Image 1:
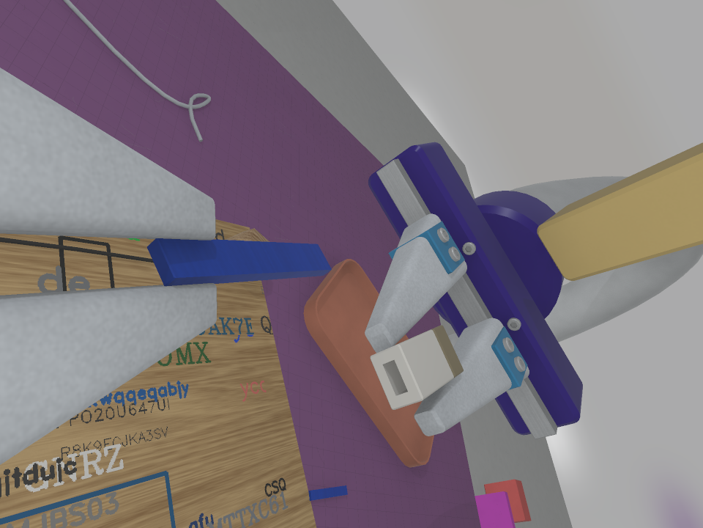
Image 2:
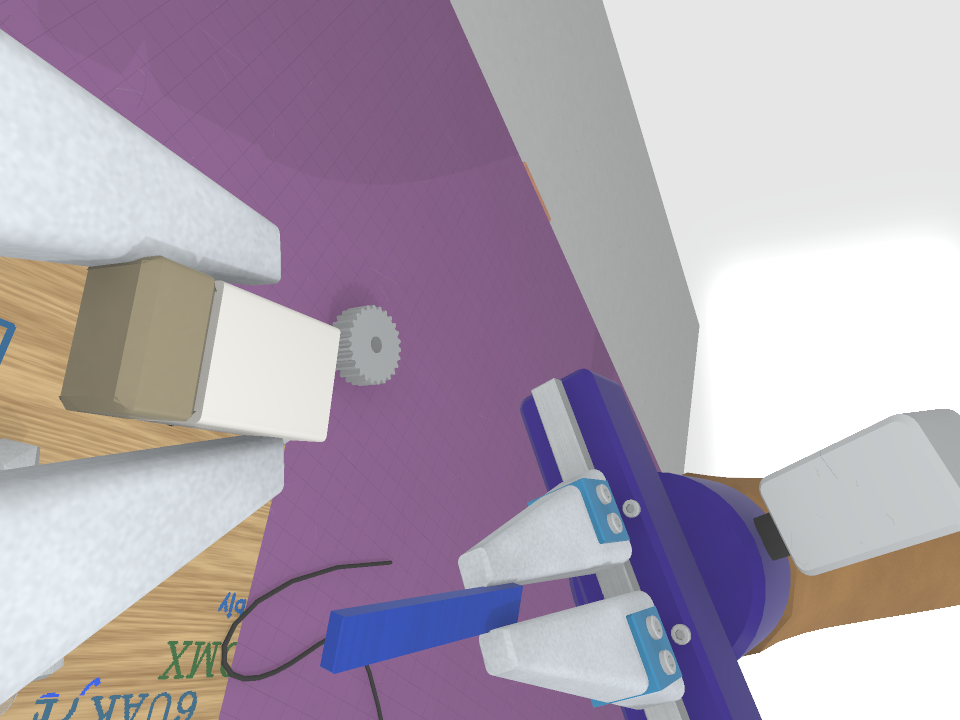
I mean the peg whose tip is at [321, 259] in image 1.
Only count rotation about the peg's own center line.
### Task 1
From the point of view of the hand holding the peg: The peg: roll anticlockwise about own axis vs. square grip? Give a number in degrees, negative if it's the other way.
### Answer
32
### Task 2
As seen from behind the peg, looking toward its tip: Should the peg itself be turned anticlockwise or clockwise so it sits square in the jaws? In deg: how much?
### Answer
Clockwise, 32°
